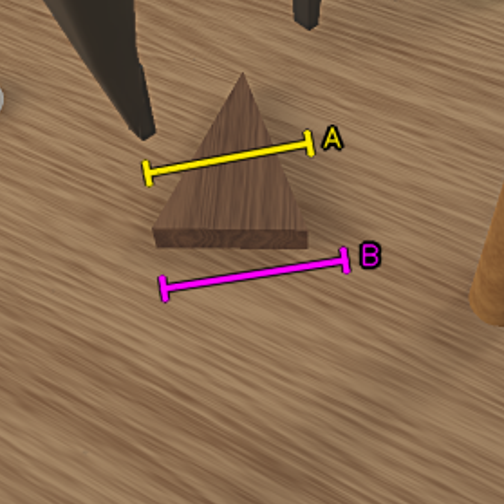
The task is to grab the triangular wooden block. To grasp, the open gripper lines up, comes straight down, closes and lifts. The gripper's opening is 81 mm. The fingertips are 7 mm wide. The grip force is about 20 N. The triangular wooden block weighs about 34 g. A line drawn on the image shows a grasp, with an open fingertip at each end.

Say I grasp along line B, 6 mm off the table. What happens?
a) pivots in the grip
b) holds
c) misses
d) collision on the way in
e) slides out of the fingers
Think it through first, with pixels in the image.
Open fingertips: [163, 288] and [344, 260]
Way in: clear.
Between the pads: nothing. They close 9 mm to the side of it.
Answer: c
